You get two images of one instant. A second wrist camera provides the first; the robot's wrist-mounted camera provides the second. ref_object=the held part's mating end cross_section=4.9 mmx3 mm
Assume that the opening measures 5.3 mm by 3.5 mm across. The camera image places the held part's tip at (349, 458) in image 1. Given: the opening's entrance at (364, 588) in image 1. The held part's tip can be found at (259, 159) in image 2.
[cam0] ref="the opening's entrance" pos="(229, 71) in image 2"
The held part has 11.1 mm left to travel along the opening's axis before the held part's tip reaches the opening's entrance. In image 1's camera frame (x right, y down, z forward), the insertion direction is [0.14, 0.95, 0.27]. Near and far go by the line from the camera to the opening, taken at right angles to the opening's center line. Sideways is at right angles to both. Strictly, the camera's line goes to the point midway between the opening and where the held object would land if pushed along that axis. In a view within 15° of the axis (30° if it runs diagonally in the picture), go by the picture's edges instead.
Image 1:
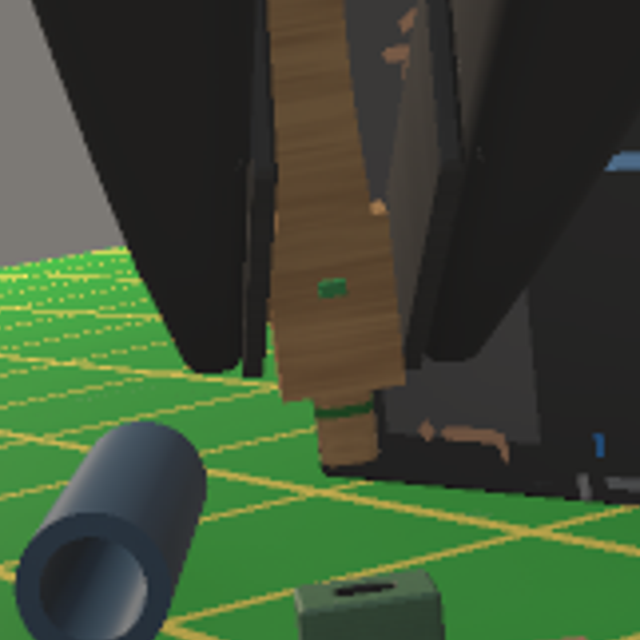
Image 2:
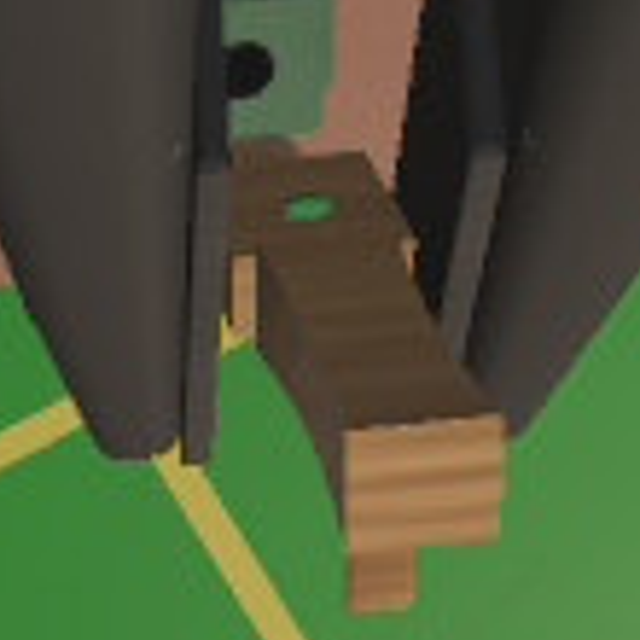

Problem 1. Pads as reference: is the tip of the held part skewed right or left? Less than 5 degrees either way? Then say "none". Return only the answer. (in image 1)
right
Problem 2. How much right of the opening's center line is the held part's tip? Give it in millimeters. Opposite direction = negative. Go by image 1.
0.0
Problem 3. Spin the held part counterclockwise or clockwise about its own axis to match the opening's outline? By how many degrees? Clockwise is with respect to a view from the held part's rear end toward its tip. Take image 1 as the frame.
0 degrees
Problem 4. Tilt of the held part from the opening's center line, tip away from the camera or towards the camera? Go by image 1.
away
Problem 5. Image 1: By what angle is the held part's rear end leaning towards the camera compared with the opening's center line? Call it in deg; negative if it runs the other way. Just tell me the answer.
8
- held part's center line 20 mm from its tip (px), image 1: (322, 220)
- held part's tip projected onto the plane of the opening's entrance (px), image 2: (229, 71)
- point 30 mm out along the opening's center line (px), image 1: (323, 229)
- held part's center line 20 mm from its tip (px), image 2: (323, 286)
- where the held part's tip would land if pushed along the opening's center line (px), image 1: (364, 588)
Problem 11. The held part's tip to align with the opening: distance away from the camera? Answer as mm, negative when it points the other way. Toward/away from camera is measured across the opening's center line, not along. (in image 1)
0.0
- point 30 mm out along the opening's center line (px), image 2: (315, 323)
